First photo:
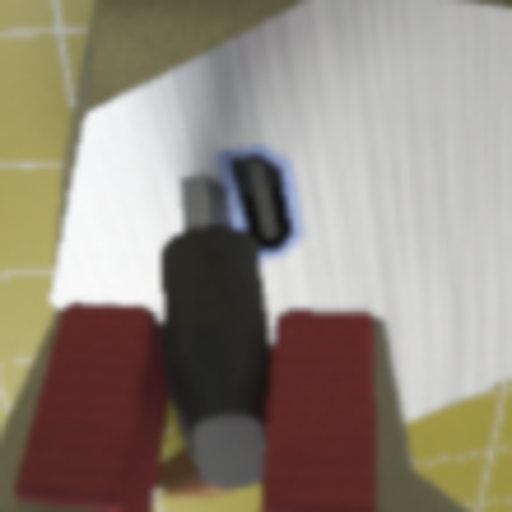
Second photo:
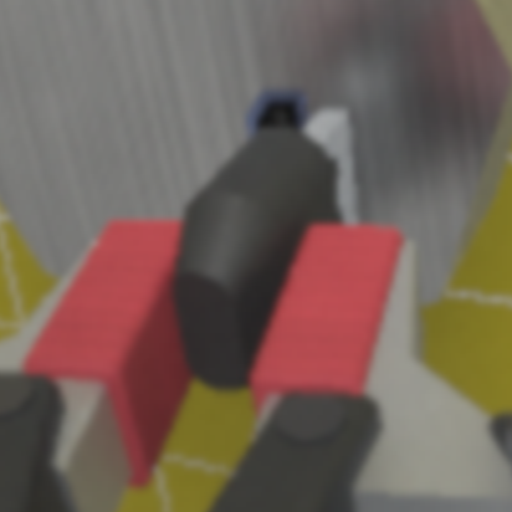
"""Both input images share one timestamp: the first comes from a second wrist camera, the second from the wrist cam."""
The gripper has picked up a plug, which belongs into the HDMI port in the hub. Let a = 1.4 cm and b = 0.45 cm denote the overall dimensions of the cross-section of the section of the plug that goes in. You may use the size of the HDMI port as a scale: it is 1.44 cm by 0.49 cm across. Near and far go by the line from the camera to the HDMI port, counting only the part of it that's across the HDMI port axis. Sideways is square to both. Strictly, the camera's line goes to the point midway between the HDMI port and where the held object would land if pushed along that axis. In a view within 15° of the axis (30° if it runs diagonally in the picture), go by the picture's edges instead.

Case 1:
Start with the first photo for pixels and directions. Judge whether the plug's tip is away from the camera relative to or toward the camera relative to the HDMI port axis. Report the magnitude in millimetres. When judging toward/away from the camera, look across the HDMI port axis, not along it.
away, 0.5 mm
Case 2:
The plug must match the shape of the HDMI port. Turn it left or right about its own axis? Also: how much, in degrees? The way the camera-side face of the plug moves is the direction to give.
left, 5 degrees
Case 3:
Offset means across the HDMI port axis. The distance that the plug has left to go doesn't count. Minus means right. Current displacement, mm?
5.7 mm
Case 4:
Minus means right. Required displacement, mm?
-5.7 mm
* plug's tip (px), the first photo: (208, 223)
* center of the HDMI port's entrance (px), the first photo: (264, 205)
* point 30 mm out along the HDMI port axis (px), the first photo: (302, 458)
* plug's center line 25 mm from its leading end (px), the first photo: (228, 431)
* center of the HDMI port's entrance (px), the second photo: (286, 165)
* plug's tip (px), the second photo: (333, 172)
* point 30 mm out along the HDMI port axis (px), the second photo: (141, 334)
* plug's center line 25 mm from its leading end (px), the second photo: (221, 316)
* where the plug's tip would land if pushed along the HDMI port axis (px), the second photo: (338, 166)
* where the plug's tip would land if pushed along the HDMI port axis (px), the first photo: (208, 214)
